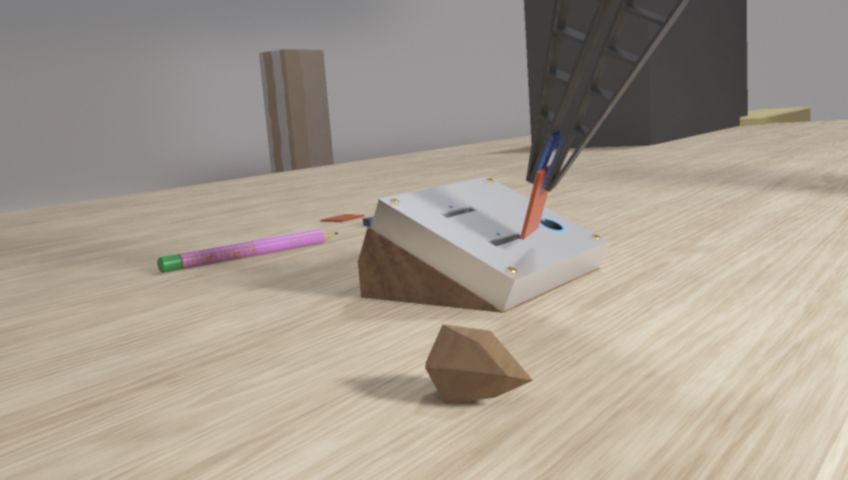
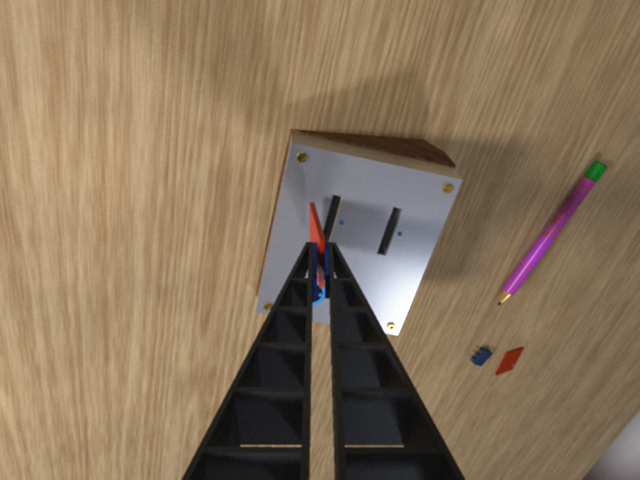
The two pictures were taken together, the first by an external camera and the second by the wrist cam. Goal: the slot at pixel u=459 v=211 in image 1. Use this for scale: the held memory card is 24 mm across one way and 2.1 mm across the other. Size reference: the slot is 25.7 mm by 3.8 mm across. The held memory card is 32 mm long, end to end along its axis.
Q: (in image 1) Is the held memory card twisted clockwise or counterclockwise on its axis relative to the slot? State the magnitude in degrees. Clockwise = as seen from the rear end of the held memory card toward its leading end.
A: counterclockwise, 13°
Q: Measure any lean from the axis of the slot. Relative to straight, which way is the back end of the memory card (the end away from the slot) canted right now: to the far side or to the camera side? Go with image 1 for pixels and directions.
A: Far side
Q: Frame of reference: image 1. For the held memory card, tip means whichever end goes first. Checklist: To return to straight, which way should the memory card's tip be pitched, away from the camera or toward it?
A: The tip should be pitched 3° away from the camera.
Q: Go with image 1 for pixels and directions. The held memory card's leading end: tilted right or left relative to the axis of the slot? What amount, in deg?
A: right, 5°
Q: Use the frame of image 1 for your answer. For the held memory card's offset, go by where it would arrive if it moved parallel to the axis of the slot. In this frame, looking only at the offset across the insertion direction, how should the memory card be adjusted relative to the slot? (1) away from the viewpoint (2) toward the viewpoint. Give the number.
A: 1
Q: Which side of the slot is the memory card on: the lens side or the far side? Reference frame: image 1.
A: the lens side
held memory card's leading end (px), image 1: (529, 233)
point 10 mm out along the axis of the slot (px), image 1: (465, 193)
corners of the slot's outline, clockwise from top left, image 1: (440, 213), (470, 206), (476, 209), (446, 217)
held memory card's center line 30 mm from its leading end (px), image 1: (545, 172)
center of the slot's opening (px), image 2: (389, 231)
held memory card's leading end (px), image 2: (311, 225)
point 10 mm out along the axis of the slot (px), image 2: (393, 242)
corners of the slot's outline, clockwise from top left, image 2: (393, 207), (401, 209), (385, 254), (377, 253)
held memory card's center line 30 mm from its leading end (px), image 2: (321, 261)
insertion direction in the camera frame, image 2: [-0.04, -0.51, 0.86]
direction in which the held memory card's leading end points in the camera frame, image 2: [-0.14, -0.53, 0.83]
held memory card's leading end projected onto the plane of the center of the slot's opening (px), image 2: (311, 217)
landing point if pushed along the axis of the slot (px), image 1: (523, 248)
